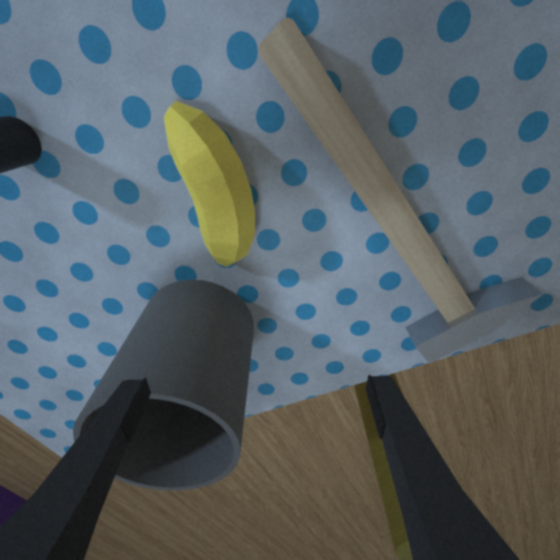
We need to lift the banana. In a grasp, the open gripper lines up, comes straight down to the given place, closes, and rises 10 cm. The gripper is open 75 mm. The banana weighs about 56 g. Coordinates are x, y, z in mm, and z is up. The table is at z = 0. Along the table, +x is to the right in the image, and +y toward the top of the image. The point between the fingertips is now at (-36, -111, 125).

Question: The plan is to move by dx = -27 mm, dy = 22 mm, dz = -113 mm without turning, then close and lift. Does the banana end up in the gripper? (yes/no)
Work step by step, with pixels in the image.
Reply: Open fingertips: (162, 213) and (284, 210)
Their height above the table: 12 mm
Way in: clear.
The fingers overlap it by 18 mm from their tips.
Width at the pads: 35 mm
Once gripped, the pads press on it head-on.
Weight: about 56 g
Center of mass: (216, 194), 12 mm horizontally from the middle of where it's gripped
The pads can hold that.
Answer: yes

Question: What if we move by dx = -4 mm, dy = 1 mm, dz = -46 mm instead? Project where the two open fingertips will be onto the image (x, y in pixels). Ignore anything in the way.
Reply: (173, 305) and (334, 302)

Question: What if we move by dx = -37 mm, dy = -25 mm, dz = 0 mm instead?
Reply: (67, 430) and (260, 427)
